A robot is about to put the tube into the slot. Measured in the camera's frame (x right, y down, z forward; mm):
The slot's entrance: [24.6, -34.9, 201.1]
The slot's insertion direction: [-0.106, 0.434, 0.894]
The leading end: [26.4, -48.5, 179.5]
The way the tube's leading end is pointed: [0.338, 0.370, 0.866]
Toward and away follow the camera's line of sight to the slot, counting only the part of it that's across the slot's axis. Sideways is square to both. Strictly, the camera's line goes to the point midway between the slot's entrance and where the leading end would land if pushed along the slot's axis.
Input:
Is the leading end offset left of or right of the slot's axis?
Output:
Left

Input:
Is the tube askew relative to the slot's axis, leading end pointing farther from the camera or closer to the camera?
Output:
Farther

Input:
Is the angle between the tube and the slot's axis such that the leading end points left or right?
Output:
Right

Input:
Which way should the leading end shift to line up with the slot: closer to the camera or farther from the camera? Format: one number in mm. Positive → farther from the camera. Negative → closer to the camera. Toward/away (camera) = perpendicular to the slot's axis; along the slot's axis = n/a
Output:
-2.3
